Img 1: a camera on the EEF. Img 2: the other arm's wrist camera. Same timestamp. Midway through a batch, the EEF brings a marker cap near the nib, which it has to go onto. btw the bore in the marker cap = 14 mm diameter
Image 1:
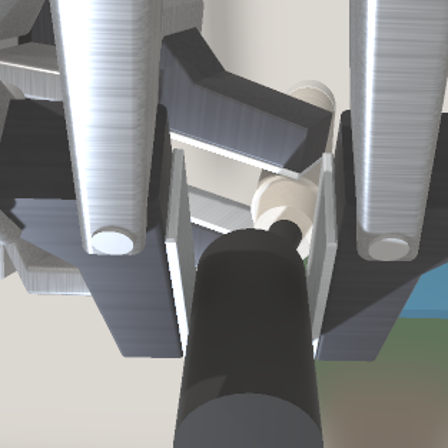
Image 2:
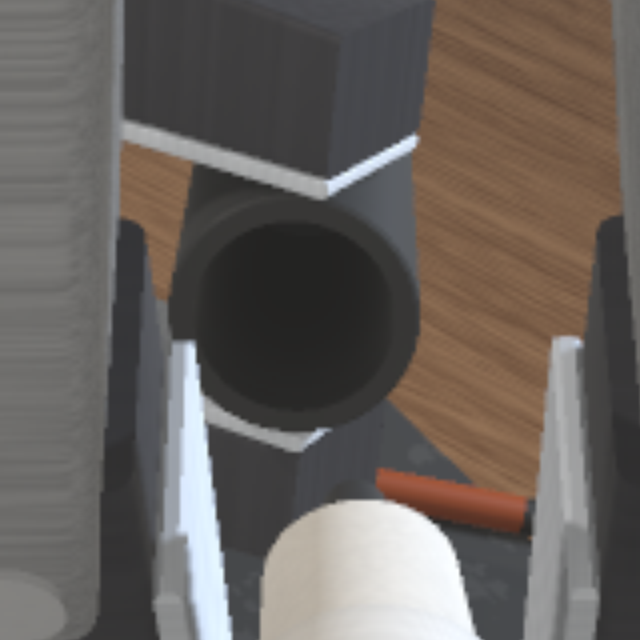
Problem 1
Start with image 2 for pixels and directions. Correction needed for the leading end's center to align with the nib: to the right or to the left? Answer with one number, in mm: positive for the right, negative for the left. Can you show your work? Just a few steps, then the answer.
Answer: Leading end at x=294, y=318, nib at x=354, y=505
Gap along the axis ≈ 17.0 mm
Pushed straight on, it lands at x=302, y=454
Its miss has a component of 48.0 px to the left
Scale that way ≈ 15.52 px/mm
Offset = 48.0 / 15.52 = 3.1 mm
=> 3.1
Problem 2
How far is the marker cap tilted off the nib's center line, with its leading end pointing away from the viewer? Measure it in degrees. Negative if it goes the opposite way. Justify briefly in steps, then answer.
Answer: Leading end at x=294, y=318
20 mm back along its center line: x=300, y=215
If it were straight, that would be at x=286, y=187
The difference has a component of 28.4 px away from the viewer
At about 12.07 px/mm, that's 28.4 / 12.07 = 2.4 mm
Its rear end leans asin(2.4 / 20) = 7° that way, so its leading end points toward the viewer
=> -7
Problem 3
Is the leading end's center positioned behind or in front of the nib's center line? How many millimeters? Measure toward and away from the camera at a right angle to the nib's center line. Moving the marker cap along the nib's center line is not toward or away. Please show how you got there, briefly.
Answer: Image 2: leading end at x=294, y=318, nib at x=354, y=505
Image 1: leading end at x=251, y=276, nib at x=281, y=253
Let g be the gap along the axis, d the offset away from image 2's camera, and s the offset to the right in image 2
s ≈ -3.1 mm
In image 2 it looks 13.2 mm out along the axis: 0.57 g - 0.82 d - 0.02 s = 13.2
In image 1 it looks -4.1 mm across the axis (right is positive): 1.0 d - 0.03 s = -4.1
Solving: g = 17.0 mm, d = -4.2 mm
=> in front, 4.2 mm
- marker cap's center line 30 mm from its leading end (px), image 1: x=249, y=395
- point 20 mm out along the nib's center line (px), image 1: x=271, y=306
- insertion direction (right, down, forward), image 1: [0.08, -0.50, 0.86]
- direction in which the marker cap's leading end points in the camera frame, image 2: [0.03, 0.59, -0.81]
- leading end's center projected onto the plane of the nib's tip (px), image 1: x=261, y=233
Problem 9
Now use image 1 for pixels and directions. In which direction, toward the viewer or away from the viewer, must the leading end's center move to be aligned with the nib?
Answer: away
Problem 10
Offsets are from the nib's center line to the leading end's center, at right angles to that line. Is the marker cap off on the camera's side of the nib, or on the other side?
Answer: the camera's side
